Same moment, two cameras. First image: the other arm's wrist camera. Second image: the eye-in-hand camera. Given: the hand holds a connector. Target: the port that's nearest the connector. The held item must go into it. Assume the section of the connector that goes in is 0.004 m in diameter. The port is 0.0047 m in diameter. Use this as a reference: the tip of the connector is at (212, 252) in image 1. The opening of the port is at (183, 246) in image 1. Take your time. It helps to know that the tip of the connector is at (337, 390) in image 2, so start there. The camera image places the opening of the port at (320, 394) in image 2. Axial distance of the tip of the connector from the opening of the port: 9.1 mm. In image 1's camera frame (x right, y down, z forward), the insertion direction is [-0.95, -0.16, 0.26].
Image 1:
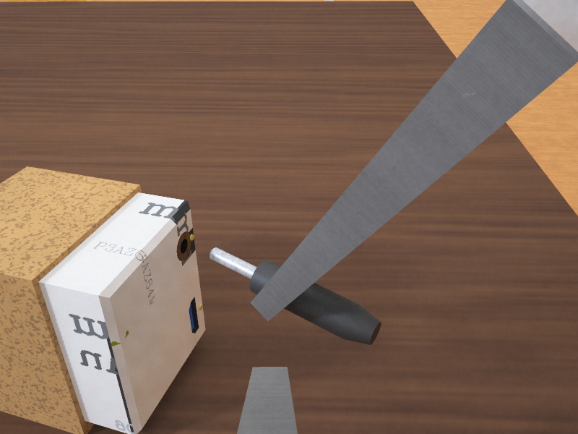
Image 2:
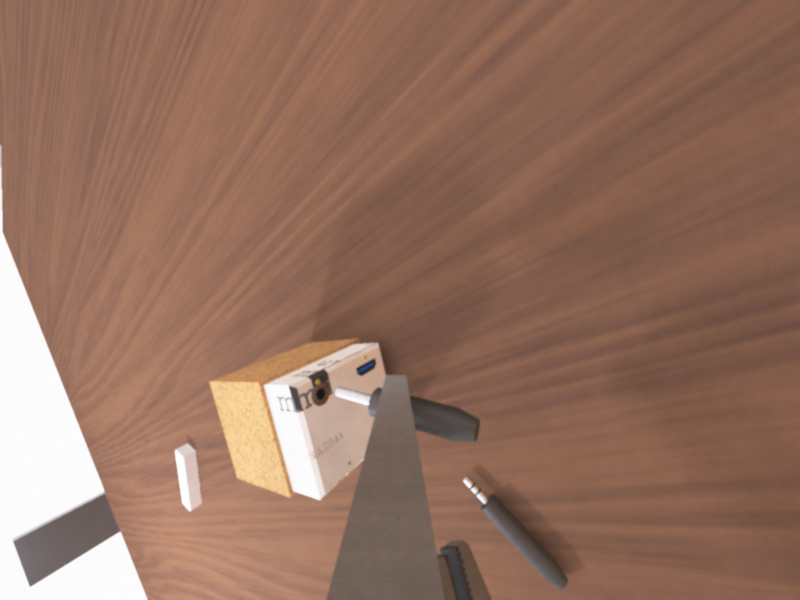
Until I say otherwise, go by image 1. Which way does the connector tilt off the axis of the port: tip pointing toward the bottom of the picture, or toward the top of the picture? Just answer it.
Up
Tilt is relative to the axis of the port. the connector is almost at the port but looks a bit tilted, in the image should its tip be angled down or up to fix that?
its tip should be angled down.
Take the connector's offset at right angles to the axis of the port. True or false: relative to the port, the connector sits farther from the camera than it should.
True
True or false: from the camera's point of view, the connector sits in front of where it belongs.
False
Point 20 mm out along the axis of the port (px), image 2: (355, 395)
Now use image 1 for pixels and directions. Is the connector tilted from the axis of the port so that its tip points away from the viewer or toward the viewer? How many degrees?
8° away
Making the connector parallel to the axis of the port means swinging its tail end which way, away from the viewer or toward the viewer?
Away
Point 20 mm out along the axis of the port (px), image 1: (243, 257)
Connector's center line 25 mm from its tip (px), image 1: (279, 286)
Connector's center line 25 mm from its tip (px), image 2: (392, 406)
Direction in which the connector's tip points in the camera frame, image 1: [-0.84, -0.37, 0.40]
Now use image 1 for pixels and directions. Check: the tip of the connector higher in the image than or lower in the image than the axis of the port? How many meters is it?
0.000 m
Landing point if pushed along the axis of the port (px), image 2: (322, 390)
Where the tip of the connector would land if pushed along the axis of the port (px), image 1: (185, 247)
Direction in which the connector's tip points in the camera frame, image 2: [-0.89, -0.10, 0.44]
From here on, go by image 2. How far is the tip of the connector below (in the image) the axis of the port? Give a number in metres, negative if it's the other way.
-0.001
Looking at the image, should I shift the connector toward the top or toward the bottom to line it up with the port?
Shift it toward the bottom of the image.
